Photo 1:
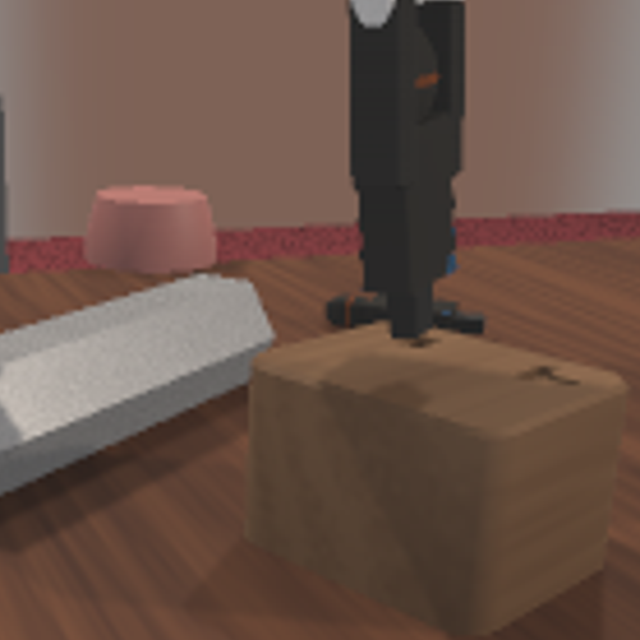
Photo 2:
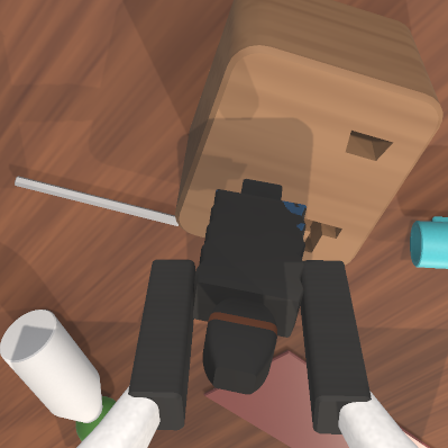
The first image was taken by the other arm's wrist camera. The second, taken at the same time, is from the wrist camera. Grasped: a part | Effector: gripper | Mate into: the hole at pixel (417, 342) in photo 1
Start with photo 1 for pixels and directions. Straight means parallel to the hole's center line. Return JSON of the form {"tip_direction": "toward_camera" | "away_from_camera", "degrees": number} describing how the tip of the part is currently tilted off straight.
{"tip_direction": "away_from_camera", "degrees": 2}

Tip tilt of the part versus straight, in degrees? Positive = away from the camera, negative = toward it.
+2°

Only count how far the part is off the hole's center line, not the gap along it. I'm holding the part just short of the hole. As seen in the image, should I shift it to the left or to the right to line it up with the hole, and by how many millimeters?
To the right, 1.0 mm

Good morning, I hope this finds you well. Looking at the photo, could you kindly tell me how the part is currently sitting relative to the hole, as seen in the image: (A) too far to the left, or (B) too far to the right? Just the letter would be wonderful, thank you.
A

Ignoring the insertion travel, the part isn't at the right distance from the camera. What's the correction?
Move it farther from the camera.

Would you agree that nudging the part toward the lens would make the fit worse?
Yes

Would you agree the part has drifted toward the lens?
Yes

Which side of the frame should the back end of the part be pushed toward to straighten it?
Right

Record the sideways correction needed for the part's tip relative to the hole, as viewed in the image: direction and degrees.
Left, 7°
